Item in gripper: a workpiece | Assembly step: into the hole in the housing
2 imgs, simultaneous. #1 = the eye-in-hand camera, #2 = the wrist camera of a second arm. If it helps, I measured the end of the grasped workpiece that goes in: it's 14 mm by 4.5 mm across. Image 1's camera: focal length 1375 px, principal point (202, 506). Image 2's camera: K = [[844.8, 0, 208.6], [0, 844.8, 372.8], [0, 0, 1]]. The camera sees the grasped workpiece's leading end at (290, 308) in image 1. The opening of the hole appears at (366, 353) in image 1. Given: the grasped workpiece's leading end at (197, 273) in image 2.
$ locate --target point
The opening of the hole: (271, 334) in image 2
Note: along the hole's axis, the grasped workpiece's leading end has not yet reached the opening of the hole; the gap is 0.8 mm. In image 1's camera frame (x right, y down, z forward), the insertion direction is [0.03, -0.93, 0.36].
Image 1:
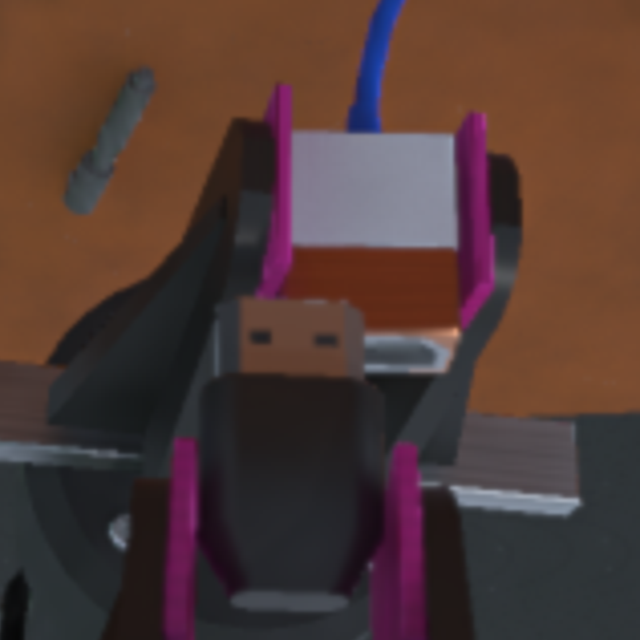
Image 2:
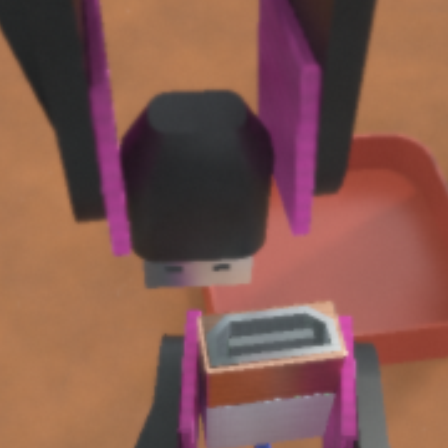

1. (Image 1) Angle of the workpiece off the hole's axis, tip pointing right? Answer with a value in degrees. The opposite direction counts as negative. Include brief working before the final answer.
Tip at (290, 308)
20 mm back along its center line: (289, 505)
If it were straight, that would be at (288, 503)
The difference has a component of 1.0 px right
At about 11.0 px/mm, that's 1.0 / 11.0 = 0.1 mm
Its back end leans asin(0.1 / 20) = 0° that way
Answer: 0

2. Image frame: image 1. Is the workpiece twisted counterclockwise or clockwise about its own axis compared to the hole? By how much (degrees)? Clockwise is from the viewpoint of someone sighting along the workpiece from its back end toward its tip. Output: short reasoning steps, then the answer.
Across its tip, its midline runs from (217, 305) to (362, 312)
Matched to the hole, that would run from (217, 307) to (363, 310)
So it's rolled about 4° clockwise
Answer: 4° clockwise

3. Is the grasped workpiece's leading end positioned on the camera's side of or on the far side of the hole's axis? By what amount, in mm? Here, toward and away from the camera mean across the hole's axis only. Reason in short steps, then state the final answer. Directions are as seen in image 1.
Image 1: tip at (290, 308), hole at (366, 353)
Image 2: tip at (197, 273), hole at (271, 334)
Let g be the gap along the axis, d the offset away from image 1's camera, and s the offset to the right in image 1
s ≈ -7.5 mm
In image 1 it looks -4.4 mm out along the axis: 0.89 g + 0.46 d + 0.01 s = -4.4
In image 2 it looks 6.9 mm out along the axis: 0.55 g - 0.79 d + 0.29 s = 6.9
Solving: g = 0.8 mm, d = -10.9 mm
Answer: 10.9 mm to the camera's side
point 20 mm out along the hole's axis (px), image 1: (368, 535)
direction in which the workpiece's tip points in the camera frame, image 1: [0.02, -0.94, 0.33]
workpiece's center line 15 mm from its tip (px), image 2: (197, 200)
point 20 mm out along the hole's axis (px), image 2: (283, 235)
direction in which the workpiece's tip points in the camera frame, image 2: [-0.01, 0.48, 0.88]
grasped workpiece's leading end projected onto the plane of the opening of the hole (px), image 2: (197, 277)
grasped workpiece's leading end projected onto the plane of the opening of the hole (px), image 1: (290, 301)
